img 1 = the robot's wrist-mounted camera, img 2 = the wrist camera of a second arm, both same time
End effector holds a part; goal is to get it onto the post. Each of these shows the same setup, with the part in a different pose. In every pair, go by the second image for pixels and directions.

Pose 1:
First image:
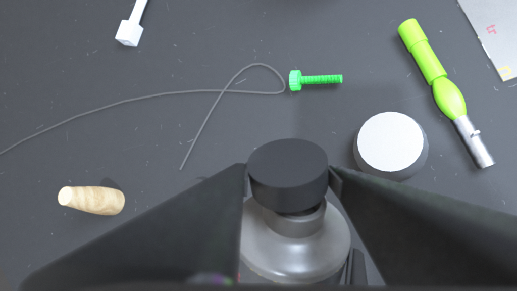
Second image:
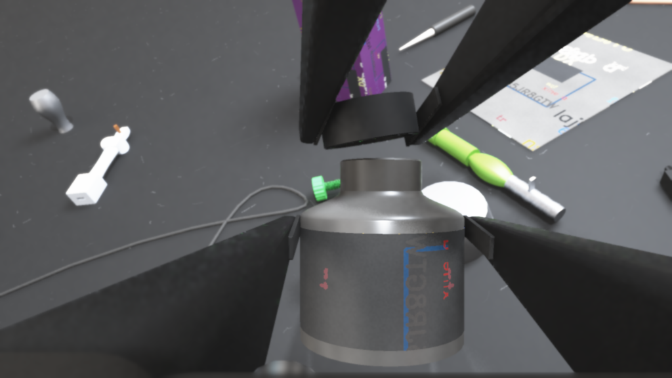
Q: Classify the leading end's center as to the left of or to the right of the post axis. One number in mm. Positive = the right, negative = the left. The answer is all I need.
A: -2.9

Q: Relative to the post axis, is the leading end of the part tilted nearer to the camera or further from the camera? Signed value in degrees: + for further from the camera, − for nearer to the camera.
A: 4

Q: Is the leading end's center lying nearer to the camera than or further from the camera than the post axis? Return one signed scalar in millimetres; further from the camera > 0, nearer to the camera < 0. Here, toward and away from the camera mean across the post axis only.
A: -0.7

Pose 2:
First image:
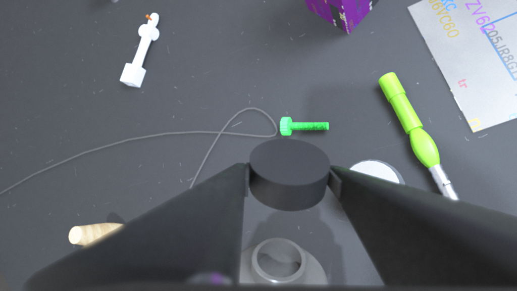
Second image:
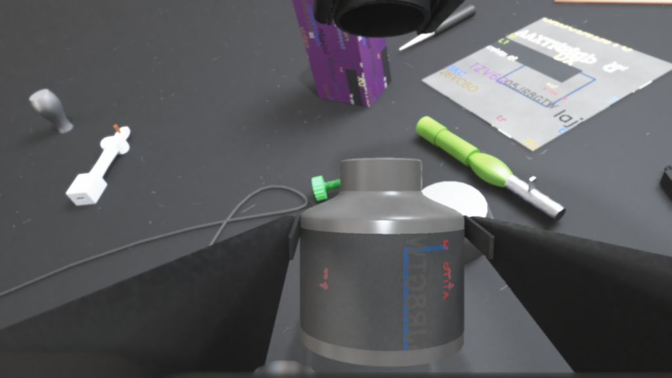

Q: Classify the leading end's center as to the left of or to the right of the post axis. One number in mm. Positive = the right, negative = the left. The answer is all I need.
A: 0.2

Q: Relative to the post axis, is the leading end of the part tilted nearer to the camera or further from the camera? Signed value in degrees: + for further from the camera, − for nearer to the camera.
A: -1

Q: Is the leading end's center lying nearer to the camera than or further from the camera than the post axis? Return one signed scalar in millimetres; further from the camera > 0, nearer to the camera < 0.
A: -0.1

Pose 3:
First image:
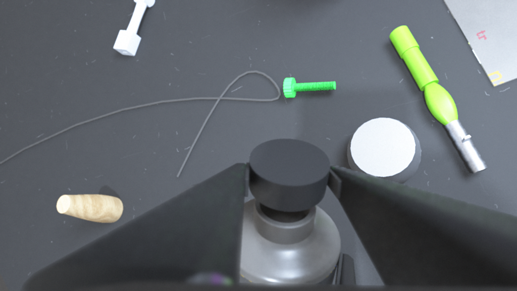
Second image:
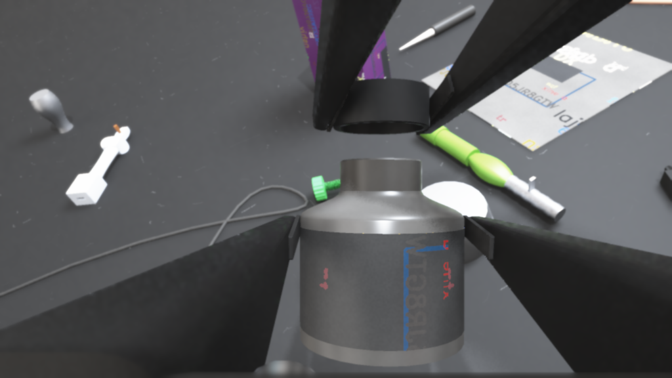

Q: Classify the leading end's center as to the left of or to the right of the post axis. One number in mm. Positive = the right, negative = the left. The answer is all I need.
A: 0.0

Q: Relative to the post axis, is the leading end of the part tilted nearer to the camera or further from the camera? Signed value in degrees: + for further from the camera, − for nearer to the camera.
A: 0

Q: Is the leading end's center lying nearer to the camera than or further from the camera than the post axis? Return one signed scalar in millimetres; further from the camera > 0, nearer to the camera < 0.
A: 0.0
